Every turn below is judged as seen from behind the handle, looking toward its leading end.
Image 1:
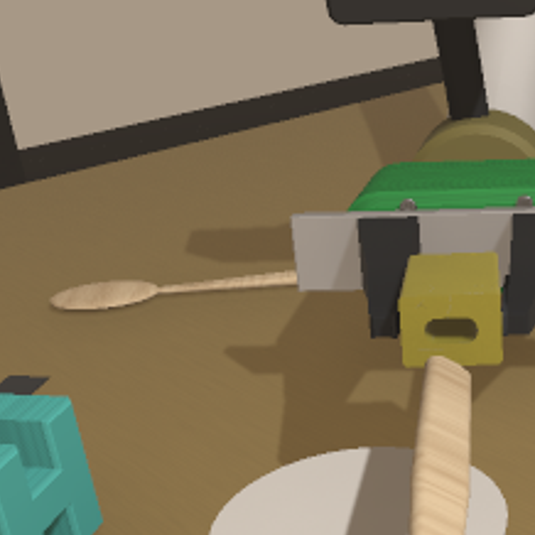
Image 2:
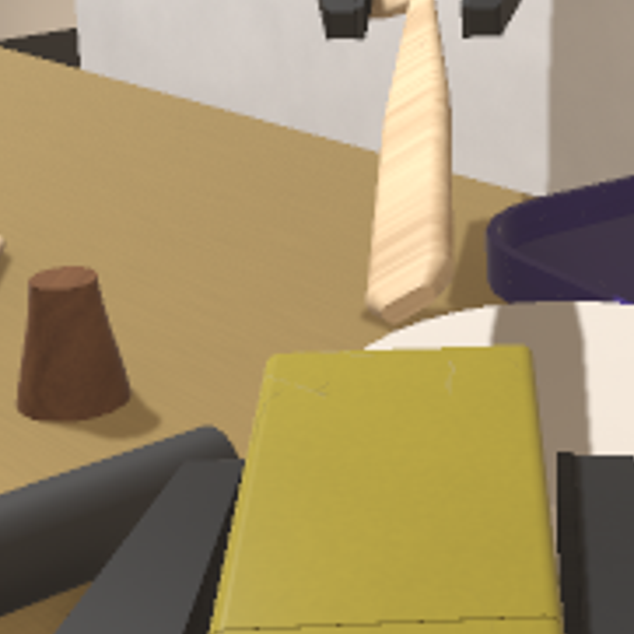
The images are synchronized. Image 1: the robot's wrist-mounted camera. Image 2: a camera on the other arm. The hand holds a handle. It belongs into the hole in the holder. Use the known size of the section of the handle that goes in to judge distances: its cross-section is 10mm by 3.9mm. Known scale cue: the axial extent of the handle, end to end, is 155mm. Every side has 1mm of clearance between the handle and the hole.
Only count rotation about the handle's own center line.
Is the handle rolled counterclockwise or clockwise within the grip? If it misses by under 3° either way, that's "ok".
Clockwise
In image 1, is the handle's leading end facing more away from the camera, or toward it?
Away
